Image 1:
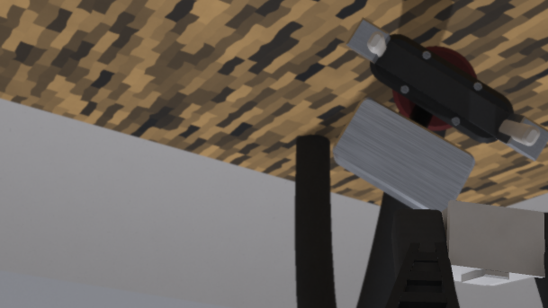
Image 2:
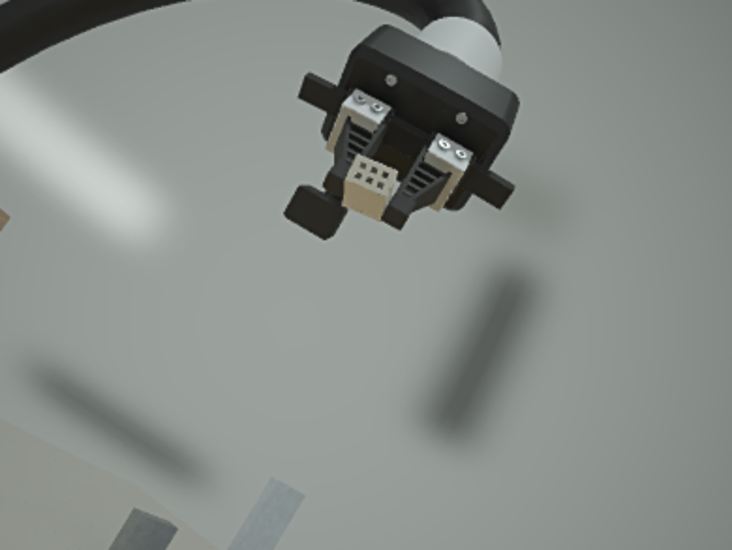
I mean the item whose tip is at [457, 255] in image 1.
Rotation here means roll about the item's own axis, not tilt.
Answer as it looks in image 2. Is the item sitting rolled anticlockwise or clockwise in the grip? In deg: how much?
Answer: Anticlockwise, 5°
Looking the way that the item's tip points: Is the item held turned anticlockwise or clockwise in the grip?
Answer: Clockwise
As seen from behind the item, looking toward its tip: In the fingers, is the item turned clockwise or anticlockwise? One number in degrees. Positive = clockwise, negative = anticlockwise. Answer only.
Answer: 5
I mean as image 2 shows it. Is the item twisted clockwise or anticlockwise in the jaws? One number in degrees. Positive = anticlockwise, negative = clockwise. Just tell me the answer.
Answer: 5
